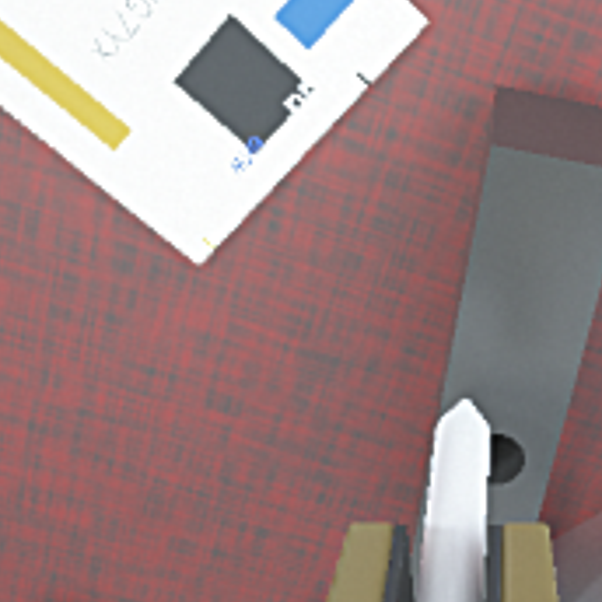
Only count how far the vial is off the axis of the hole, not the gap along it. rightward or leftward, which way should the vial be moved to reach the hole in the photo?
rightward

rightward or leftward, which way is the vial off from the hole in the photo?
leftward

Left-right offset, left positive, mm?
5.7 mm

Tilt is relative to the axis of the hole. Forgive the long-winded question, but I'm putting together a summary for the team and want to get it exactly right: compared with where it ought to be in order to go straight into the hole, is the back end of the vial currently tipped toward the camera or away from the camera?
Away

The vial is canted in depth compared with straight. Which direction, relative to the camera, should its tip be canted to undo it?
Away from the camera

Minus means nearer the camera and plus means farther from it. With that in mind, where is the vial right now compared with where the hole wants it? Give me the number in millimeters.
-13.0 mm
